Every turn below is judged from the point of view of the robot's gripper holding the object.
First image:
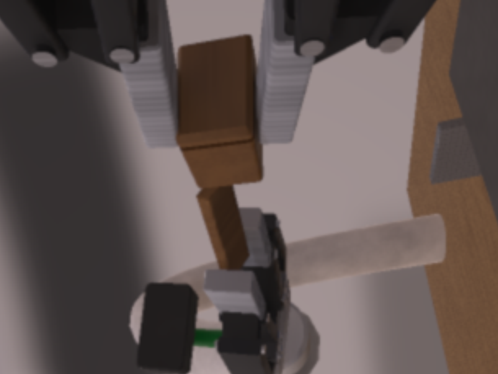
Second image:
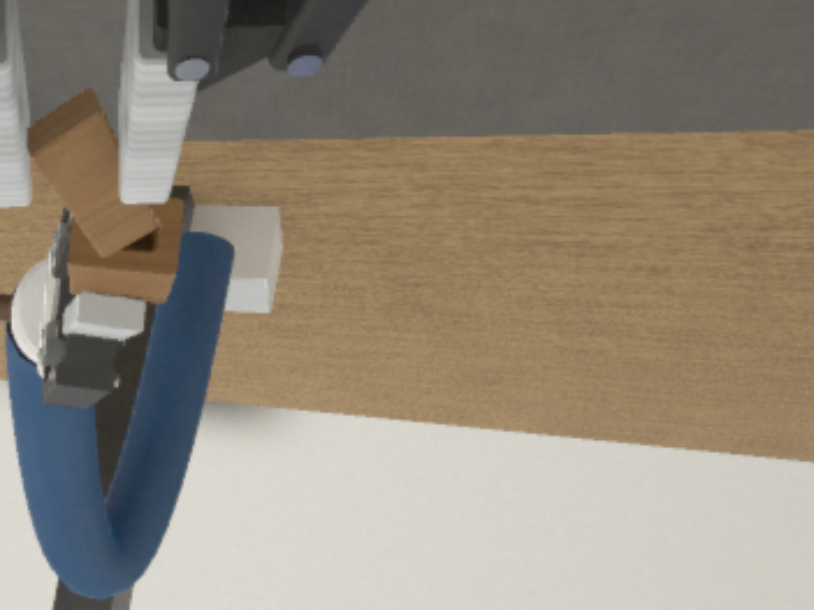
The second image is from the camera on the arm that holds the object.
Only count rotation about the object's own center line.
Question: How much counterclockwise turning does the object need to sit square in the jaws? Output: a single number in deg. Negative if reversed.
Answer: -21
